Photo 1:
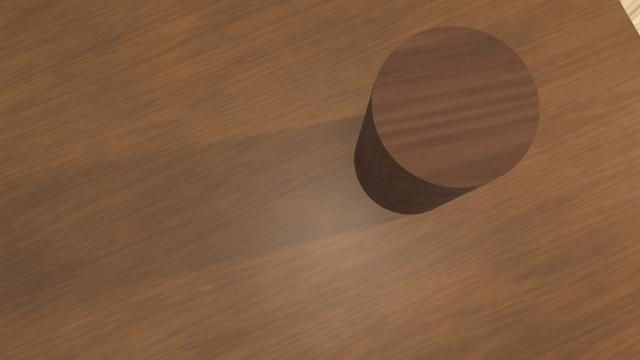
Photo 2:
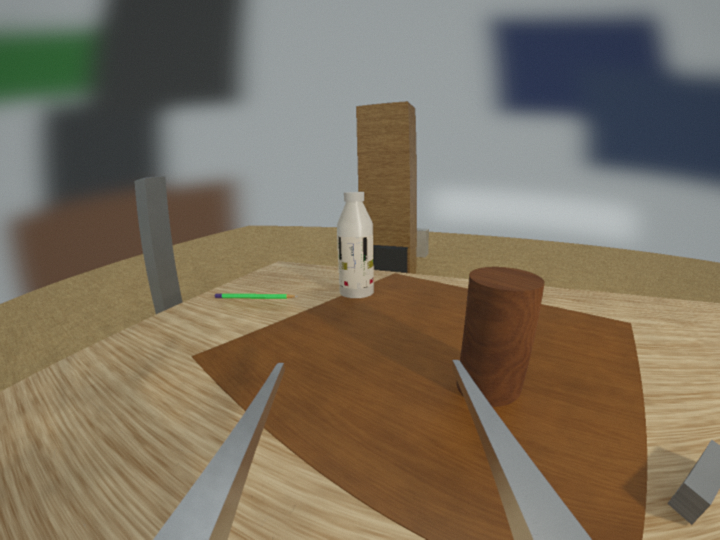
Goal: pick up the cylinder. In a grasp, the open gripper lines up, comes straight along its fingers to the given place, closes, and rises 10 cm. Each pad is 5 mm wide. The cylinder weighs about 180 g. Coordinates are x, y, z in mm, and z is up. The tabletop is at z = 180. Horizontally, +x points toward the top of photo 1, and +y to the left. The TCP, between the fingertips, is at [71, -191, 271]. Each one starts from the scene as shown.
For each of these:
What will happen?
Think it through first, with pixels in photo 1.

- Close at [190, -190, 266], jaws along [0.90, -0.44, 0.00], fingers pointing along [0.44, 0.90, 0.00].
Open fingertips: [492, 261] and [572, 78]
Their height above the table: 86 mm
Way in: clear.
Between the pads: nothing. They close 9 mm short of it.
Answer: The fingers miss it, and close on air.

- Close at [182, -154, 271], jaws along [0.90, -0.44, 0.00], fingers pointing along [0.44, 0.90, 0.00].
Open fingertips: [398, 283] and [485, 93]
Their height above the table: 91 mm
Way in: a finger hits the cylinder at [523, 112].
Answer: A finger hits the cylinder on the way in.

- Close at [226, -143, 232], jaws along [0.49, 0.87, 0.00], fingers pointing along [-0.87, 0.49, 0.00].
Open fingertips: [322, 65] and [476, 146]
Their height above the table: 52 mm
Way in: a finger hits the cylinder at [488, 122].
Answer: A finger hits the cylinder on the way in.
